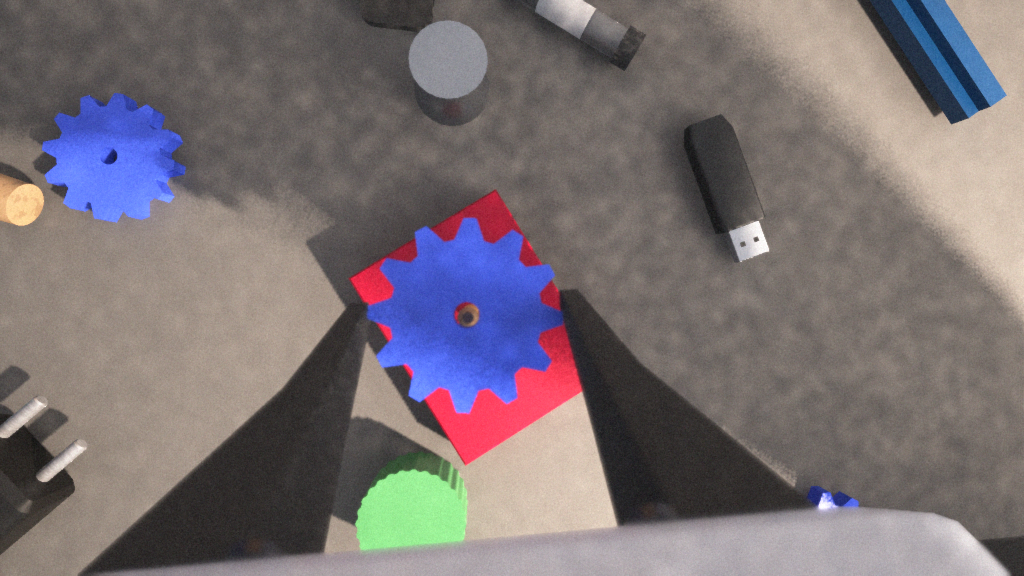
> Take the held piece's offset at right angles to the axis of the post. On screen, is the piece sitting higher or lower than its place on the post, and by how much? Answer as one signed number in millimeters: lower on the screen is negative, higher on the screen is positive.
+1 mm

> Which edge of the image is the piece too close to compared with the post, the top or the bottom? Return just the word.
top
